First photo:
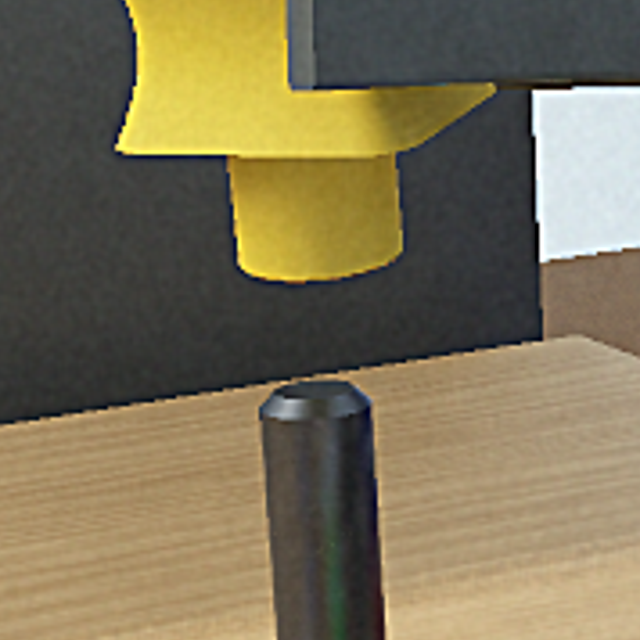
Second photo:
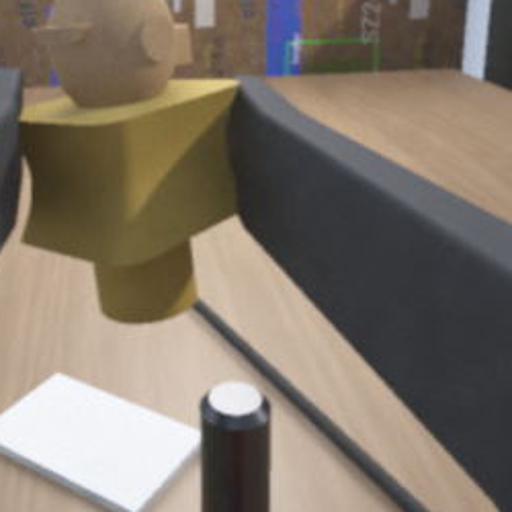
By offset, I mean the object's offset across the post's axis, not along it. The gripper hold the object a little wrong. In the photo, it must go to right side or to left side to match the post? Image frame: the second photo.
Right side

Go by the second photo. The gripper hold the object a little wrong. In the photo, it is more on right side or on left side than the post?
Left side

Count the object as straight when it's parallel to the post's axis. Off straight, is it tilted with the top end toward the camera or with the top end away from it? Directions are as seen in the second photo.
Top away

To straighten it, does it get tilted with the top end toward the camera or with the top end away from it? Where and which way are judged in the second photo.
Top toward

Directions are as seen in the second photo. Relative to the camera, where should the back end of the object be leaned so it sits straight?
Toward the camera

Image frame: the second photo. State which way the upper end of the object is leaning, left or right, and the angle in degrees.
Left, 6 degrees

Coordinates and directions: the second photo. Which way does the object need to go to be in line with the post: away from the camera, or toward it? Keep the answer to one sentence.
It needs to go toward the camera.
